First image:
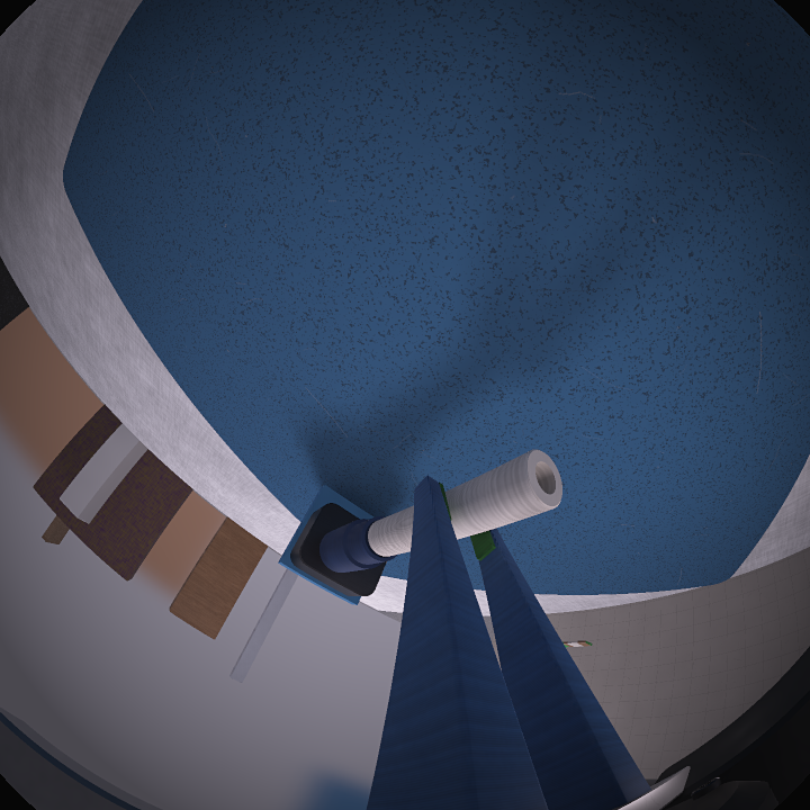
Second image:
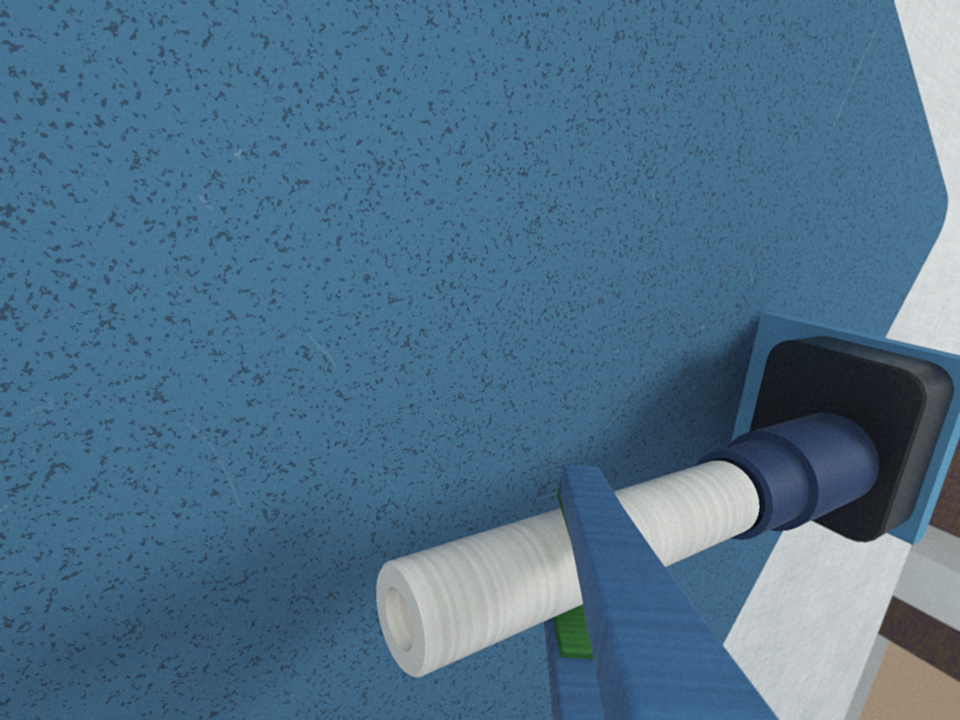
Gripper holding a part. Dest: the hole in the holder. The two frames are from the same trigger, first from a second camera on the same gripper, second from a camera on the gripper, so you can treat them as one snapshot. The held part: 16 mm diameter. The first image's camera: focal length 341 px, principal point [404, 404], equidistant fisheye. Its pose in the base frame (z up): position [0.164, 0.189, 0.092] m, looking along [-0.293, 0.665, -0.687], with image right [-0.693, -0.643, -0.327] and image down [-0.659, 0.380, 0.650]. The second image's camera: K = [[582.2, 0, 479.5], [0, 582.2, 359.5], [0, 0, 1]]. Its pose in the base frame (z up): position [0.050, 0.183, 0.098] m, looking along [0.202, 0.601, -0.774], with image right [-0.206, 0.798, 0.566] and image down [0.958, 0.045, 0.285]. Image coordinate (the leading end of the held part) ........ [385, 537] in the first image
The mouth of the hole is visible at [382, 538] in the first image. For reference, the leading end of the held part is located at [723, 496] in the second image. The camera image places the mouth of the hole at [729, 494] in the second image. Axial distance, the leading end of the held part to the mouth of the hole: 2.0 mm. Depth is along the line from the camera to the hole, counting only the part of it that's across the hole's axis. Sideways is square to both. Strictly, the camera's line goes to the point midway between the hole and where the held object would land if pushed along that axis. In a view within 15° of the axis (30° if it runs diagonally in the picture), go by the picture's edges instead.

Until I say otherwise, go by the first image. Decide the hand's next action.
It's lined up and straight, so slide it straight in.
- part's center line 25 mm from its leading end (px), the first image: [419, 526]
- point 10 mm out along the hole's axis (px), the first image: [394, 534]
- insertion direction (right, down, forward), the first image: [-0.54, 0.47, 0.70]
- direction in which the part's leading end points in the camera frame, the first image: [-0.54, 0.47, 0.70]
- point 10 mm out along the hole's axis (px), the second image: [702, 505]
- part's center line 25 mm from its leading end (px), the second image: [650, 524]
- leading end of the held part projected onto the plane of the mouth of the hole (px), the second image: [729, 494]
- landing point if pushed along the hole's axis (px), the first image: [382, 538]
